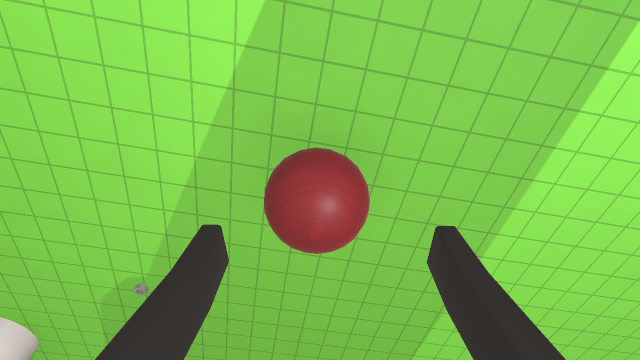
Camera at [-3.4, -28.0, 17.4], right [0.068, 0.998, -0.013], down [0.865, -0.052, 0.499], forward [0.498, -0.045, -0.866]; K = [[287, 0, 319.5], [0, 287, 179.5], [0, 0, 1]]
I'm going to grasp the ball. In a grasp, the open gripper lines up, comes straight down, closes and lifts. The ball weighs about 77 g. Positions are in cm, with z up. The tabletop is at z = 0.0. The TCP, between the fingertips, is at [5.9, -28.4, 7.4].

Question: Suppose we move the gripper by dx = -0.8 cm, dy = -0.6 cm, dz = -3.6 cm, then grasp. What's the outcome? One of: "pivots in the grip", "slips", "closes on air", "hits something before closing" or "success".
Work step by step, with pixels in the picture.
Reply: Open fingertips: [229, 190] and [400, 191]
Their height above the table: 3.9 cm
Way in: clear.
The fingers overlap it by 2.4 cm from their tips.
Width at the pads: 5.9 cm
Once gripped, the pads press on it about 15° from head-on.
Weight: about 77 g
Center of mass: [316, 200], 1.1 cm horizontally from the middle of where it's gripped
The pads can hold that.
Answer: success
